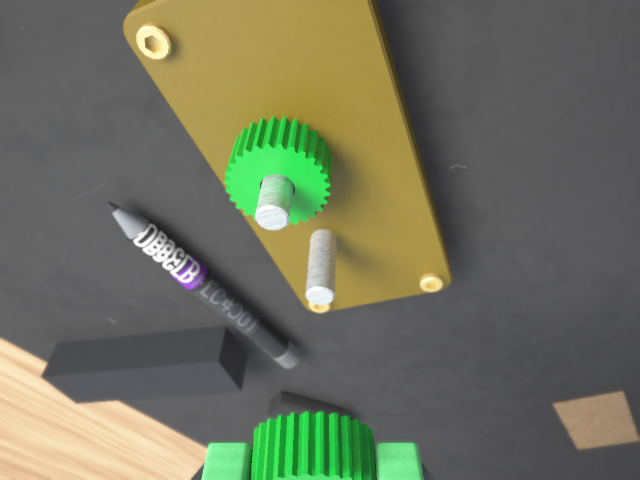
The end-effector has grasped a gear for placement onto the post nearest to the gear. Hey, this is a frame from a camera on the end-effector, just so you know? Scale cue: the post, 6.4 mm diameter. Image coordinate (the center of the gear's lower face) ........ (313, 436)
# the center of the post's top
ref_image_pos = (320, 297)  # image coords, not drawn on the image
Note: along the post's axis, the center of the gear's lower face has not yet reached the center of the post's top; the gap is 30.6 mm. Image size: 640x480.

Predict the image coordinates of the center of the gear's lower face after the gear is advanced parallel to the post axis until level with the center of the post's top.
(321, 298)

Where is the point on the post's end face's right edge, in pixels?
(332, 298)

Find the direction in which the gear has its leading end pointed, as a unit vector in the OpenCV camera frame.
[0.00, -0.73, 0.68]

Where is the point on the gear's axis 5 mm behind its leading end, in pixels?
(313, 466)

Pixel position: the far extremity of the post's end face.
(319, 305)

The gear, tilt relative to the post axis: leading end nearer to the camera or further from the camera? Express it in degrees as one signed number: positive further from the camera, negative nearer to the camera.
-1

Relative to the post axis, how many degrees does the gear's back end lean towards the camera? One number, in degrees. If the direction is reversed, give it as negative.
-1

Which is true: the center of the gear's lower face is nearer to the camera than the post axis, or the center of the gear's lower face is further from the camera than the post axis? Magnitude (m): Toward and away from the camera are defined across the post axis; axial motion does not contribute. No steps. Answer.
further, 0.0004 m

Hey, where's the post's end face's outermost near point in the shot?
(320, 289)

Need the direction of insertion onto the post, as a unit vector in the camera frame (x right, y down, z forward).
[0.05, -0.72, 0.70]
